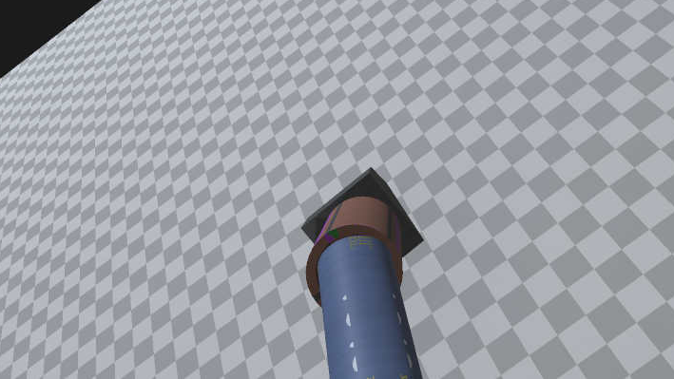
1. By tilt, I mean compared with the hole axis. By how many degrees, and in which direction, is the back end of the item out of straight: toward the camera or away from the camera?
26°, away from the camera
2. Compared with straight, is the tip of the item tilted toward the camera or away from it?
The tip is tilted 26° toward the camera.
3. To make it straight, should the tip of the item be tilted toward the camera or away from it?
The tip should be tilted 26° away from the camera.
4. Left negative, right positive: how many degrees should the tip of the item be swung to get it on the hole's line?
16°
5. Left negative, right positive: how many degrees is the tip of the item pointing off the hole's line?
-16°
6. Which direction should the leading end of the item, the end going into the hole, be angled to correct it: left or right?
right
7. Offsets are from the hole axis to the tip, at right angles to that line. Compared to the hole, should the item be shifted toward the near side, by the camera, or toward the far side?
Toward the far side, 3.6 mm.
